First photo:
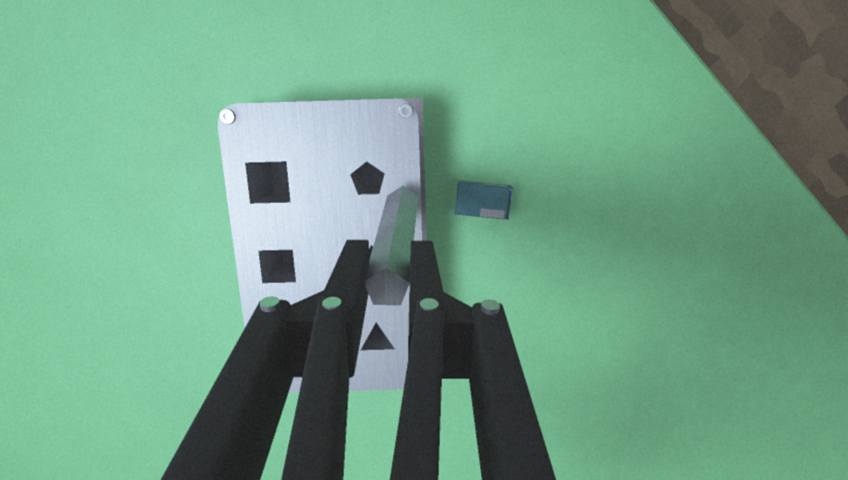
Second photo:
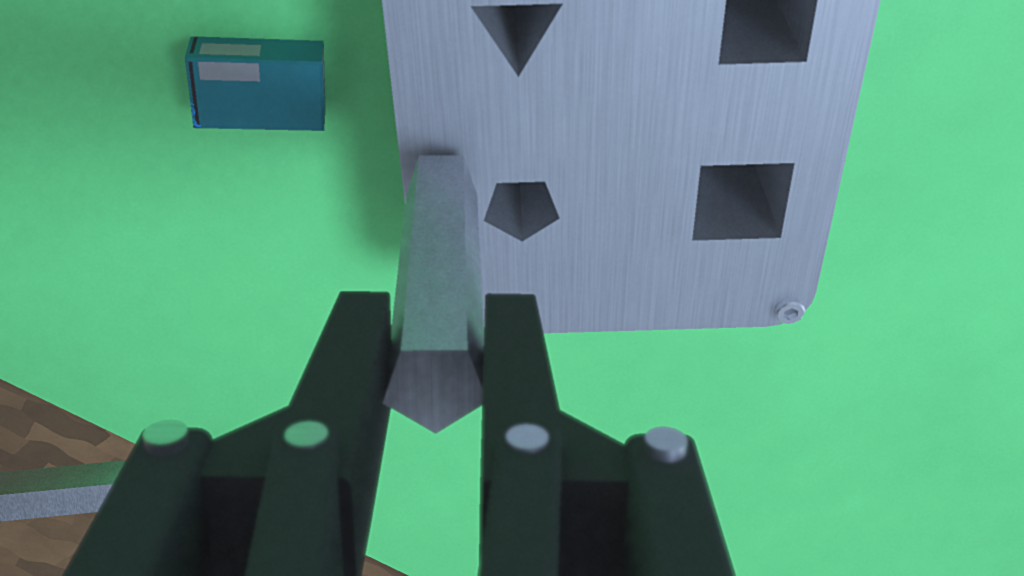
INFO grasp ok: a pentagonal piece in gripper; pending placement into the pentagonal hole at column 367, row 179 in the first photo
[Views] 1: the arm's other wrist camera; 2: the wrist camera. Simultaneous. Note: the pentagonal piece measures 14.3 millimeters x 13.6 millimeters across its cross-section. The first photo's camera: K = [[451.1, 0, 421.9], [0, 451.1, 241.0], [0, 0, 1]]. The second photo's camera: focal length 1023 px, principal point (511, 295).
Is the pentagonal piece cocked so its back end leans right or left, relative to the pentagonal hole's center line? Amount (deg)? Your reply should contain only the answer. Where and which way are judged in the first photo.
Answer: left, 1.8°

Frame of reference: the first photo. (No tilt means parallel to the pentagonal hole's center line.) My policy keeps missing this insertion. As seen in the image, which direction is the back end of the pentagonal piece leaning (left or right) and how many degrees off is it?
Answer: Left, 1.8 degrees

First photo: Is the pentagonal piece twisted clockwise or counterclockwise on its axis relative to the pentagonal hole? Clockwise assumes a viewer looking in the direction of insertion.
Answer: clockwise

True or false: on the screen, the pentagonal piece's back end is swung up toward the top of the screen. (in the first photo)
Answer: False

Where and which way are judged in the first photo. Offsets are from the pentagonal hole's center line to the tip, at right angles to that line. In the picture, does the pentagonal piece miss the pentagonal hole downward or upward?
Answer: It misses downward in the picture.

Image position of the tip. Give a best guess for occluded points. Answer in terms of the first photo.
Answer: (402, 200)

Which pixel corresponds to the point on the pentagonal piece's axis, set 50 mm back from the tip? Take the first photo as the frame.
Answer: (393, 251)

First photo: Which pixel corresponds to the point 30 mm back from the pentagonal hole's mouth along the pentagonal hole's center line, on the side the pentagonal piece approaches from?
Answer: (359, 187)

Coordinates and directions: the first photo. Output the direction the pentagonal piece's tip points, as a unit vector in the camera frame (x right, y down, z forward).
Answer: [0.03, -0.44, 0.90]

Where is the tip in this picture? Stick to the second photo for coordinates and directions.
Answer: (441, 184)

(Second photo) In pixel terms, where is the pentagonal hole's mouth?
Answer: (521, 209)

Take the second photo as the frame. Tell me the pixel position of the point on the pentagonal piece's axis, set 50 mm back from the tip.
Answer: (437, 300)

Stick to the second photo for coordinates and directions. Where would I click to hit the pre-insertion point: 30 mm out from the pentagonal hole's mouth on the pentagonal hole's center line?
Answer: (525, 302)

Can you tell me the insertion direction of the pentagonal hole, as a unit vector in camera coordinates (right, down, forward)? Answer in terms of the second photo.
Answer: [-0.02, -0.65, 0.76]

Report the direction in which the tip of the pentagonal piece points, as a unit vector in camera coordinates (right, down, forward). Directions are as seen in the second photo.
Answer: [-0.05, -0.47, 0.88]

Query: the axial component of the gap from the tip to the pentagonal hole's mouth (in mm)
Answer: 4 mm

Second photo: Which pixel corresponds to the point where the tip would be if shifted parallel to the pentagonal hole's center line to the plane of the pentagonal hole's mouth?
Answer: (442, 172)

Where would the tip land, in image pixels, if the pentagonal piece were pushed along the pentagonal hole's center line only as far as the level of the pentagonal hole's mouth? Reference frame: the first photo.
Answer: (403, 199)

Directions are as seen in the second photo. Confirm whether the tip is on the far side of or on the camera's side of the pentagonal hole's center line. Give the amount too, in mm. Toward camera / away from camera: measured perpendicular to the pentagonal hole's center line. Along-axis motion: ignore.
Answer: camera's side, 9 mm

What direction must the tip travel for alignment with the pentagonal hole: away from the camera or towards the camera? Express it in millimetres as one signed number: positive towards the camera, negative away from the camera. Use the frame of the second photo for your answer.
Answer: -9
